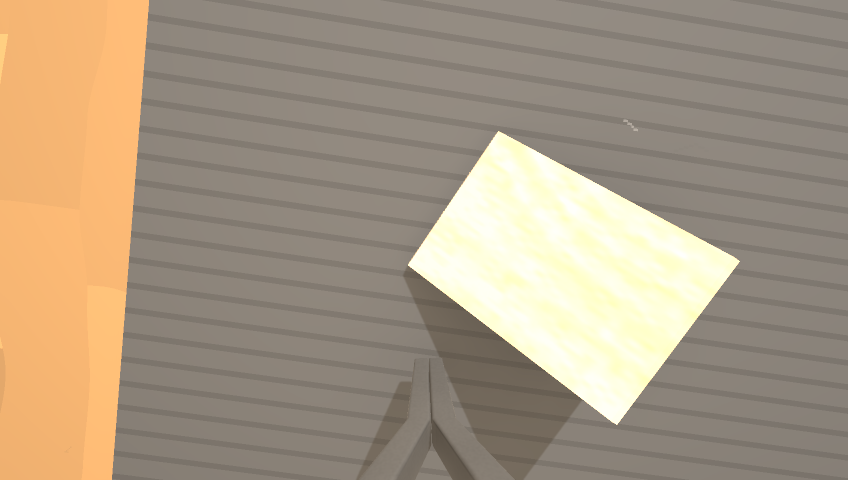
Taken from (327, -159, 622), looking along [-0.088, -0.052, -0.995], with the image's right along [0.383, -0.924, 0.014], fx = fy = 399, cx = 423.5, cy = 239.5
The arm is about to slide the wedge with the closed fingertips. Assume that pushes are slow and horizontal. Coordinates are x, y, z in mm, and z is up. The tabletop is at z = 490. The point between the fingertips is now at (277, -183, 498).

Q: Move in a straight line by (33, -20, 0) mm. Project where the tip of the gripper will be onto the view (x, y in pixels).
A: (525, 302)

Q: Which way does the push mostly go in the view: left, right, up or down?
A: right

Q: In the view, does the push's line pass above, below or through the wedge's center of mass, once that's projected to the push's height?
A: Through it

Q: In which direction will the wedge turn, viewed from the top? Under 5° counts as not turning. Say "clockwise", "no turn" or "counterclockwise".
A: no turn
